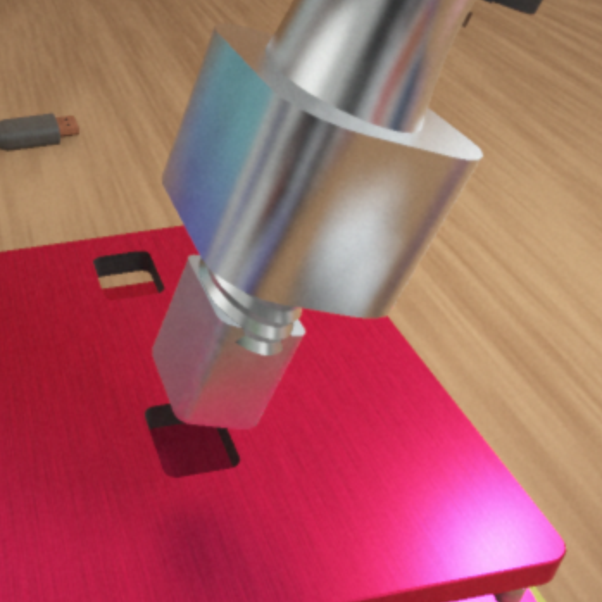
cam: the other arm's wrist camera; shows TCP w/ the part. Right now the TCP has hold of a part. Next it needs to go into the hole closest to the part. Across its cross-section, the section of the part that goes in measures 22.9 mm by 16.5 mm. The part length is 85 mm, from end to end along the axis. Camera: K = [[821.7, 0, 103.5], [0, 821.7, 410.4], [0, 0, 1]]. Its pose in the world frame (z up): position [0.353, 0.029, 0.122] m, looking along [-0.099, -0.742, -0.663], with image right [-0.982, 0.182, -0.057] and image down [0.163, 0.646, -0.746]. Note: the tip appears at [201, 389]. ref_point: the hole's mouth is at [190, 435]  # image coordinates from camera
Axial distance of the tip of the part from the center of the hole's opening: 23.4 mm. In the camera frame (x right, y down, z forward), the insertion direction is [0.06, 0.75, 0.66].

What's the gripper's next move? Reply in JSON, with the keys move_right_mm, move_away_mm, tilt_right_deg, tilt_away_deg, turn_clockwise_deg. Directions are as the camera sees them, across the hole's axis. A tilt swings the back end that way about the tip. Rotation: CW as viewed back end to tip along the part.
{"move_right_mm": -1.9, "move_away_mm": 11.8, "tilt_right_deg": -19, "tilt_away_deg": -6, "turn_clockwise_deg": 0}
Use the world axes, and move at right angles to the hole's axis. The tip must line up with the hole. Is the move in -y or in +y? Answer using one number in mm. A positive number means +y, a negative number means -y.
-11.8
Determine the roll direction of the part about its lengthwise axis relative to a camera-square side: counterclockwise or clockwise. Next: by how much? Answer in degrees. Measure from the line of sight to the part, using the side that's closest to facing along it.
Counterclockwise, 30 degrees
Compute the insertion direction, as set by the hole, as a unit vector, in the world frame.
[0.00, 0.00, -1.00]
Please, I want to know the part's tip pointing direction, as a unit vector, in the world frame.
[0.34, 0.00, -0.94]
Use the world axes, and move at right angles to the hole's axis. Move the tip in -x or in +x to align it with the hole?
-x
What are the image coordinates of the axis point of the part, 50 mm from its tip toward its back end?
[316, 137]
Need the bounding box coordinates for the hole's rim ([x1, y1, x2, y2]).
[141, 396, 244, 479]
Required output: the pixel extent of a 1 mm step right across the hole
4.6
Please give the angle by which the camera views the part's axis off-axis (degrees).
58 degrees
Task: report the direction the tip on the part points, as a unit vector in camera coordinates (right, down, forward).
[-0.28, 0.76, 0.59]
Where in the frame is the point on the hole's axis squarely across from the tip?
[192, 351]
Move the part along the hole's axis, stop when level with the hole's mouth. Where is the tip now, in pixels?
[198, 474]
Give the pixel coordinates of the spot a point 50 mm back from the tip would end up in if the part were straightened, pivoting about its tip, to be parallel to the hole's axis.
[208, 132]
